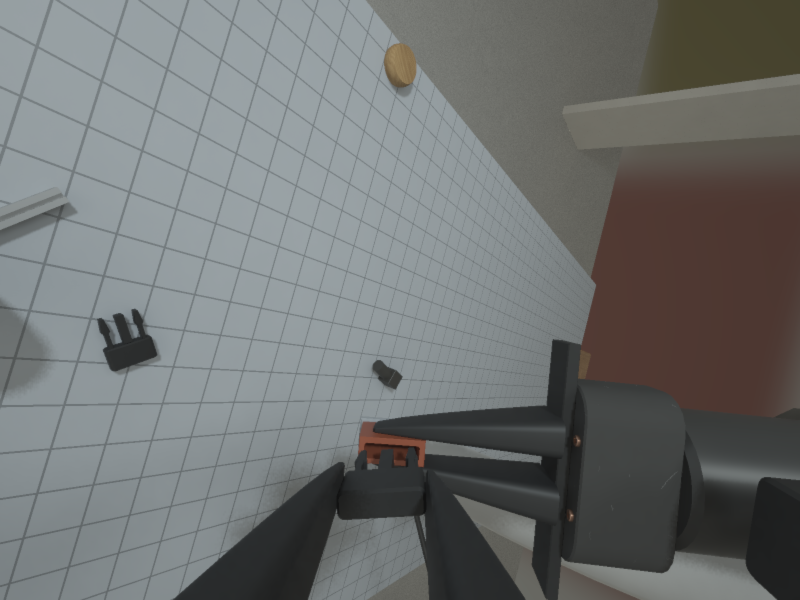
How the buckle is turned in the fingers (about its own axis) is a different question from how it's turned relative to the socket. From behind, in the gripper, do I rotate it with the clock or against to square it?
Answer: with

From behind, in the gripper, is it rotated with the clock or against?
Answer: against

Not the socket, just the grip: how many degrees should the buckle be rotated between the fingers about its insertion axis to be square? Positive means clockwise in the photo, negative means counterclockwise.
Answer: 8°

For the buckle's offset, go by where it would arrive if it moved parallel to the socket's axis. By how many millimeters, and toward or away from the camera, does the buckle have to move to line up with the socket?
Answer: 3.8 mm away from the camera.

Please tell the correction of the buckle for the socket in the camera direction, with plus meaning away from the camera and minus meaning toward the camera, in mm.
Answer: +3.8 mm

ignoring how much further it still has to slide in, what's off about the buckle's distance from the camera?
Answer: it's too close

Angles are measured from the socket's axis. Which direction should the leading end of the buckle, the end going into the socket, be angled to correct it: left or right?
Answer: left

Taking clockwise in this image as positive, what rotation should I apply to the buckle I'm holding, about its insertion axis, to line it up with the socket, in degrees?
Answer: +8°

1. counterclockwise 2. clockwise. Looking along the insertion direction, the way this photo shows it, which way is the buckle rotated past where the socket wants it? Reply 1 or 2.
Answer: 1

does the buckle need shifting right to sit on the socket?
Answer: yes

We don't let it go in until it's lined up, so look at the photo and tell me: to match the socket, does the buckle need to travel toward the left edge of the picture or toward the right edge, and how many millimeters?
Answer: Toward the right edge, 1.7 mm
